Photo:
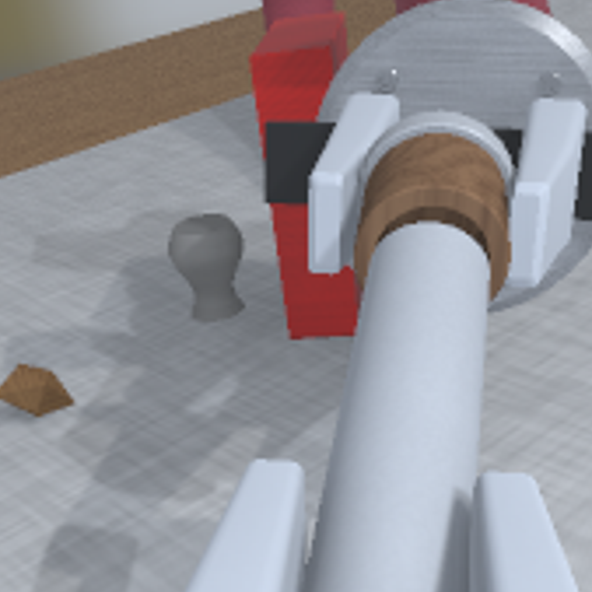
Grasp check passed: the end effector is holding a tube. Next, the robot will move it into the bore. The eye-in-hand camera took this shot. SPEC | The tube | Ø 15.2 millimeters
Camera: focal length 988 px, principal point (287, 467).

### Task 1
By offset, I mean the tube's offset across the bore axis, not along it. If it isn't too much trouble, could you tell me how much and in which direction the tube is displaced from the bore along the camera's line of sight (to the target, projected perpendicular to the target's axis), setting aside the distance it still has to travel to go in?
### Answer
10 mm toward the camera
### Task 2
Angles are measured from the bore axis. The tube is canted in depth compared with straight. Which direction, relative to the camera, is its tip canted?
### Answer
Toward the camera
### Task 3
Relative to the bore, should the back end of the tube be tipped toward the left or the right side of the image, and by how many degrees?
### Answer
Toward the right side, 2.6 degrees
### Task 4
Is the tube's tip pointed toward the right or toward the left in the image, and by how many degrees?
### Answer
Toward the right, 2.6°
